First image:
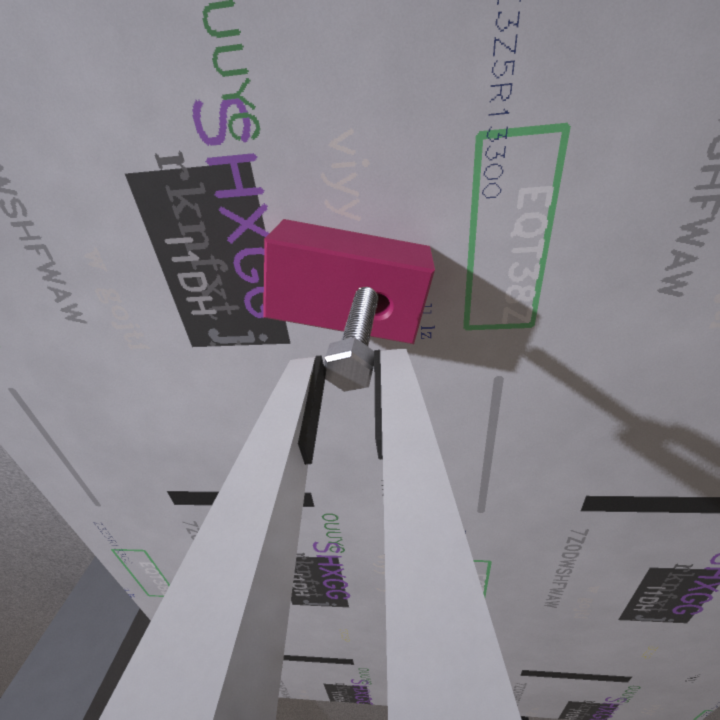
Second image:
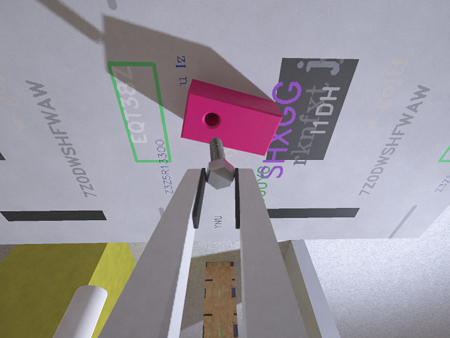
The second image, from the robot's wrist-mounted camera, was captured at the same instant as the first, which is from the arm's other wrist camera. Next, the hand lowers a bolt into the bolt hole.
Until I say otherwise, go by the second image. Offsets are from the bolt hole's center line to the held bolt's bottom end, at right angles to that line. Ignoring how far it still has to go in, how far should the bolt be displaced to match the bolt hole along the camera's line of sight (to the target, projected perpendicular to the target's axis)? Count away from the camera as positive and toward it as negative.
-9.4 mm

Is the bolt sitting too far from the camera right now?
Yes

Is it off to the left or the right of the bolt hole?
right

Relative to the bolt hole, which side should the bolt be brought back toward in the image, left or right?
Left

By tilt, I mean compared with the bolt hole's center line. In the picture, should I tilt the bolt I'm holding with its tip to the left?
No

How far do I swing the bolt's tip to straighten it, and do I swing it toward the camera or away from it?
6°, toward the camera

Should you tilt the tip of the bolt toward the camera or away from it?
toward

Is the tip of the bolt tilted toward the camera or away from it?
away
